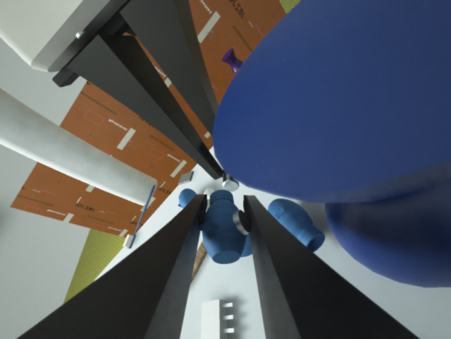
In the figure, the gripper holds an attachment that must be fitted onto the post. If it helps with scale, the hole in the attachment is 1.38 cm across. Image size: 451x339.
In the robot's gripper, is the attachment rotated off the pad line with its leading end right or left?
left

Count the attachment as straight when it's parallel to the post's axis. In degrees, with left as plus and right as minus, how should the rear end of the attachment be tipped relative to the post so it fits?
+5°

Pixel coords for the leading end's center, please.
(221, 197)

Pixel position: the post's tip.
(230, 186)

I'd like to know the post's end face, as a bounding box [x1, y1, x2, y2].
[223, 181, 238, 191]

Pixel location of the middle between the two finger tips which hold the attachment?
(225, 200)

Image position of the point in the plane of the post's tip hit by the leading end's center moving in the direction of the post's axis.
(221, 186)
